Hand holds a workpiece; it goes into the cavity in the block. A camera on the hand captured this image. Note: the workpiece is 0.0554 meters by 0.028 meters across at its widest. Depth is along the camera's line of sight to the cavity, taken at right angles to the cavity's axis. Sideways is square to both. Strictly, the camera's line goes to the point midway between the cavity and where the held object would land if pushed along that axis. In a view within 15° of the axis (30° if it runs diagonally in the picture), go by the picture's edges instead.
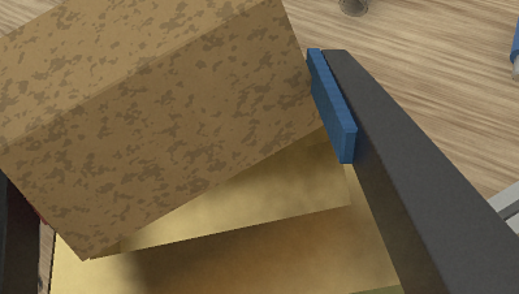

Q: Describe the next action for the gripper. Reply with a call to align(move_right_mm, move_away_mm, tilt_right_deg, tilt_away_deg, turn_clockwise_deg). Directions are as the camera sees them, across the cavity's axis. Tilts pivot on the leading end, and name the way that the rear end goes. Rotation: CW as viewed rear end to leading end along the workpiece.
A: align(2.2, -1.2, 0, 1, 20)

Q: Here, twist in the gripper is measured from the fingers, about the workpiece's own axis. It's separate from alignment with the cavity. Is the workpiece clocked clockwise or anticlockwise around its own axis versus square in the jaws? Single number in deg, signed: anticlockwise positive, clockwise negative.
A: 20

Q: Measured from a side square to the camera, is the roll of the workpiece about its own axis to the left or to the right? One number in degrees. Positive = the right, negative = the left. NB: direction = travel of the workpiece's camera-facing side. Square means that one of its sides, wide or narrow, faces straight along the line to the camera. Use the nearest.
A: -3

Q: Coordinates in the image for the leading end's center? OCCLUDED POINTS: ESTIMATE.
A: (181, 145)

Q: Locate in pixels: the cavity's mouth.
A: (211, 176)

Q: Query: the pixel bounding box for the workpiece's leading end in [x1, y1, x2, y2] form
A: [52, 43, 327, 260]

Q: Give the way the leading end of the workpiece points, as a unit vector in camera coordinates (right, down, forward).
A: [0.39, 0.66, 0.64]

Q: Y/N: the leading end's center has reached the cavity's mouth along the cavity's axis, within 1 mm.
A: no

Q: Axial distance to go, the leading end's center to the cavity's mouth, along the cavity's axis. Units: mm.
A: 11.8 mm

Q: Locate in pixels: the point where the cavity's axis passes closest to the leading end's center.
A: (192, 144)

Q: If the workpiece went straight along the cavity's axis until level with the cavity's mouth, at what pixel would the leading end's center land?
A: (200, 177)
